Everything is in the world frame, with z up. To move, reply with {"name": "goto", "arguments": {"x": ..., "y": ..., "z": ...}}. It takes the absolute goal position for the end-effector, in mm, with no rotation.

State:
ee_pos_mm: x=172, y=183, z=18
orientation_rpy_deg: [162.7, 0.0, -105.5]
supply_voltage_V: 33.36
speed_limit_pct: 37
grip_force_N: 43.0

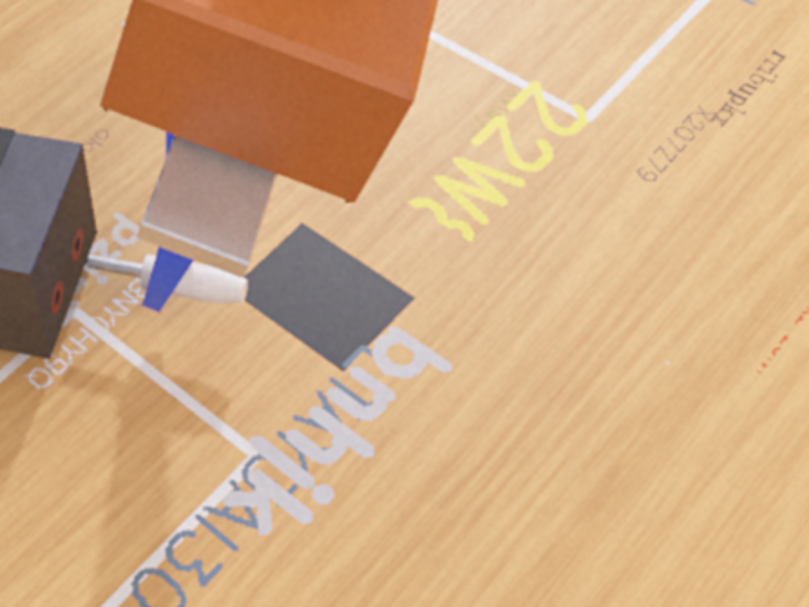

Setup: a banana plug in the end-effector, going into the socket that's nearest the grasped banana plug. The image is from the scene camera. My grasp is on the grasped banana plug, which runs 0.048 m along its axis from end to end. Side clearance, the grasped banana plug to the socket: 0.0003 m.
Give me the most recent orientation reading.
[162.7, 0.0, -105.5]
